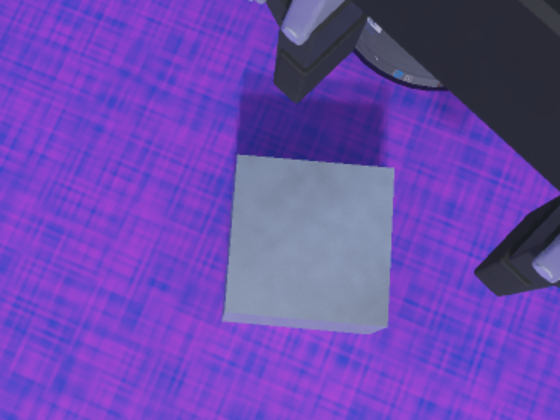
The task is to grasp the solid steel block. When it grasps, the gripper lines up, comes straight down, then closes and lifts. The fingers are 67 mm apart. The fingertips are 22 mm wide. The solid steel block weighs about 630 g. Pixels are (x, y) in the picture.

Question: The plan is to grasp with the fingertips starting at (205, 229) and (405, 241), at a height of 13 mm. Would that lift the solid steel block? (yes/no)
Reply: yes
